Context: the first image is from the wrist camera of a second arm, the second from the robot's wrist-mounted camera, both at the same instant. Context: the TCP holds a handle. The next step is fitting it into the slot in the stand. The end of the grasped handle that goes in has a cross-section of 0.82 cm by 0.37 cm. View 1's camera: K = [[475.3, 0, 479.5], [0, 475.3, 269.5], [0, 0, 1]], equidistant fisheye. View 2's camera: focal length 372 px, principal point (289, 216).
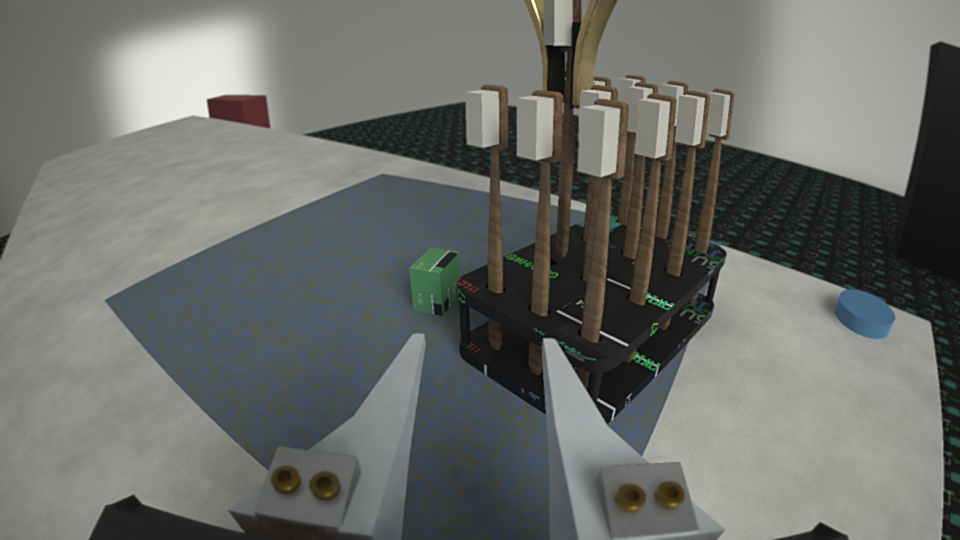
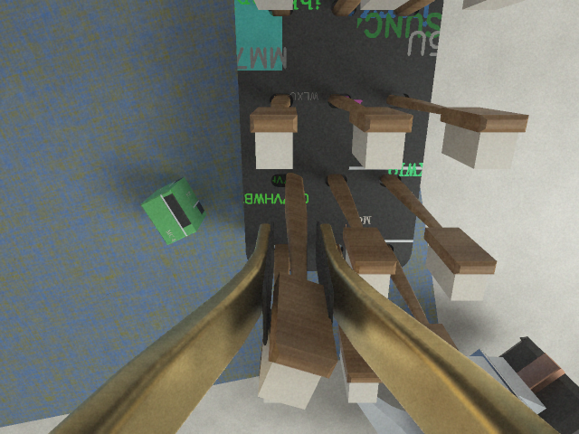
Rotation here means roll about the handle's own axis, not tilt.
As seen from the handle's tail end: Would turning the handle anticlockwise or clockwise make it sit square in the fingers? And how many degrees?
19.9° anticlockwise

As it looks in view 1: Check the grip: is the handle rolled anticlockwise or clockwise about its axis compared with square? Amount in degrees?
19.9° clockwise

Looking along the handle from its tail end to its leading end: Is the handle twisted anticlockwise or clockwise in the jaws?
clockwise
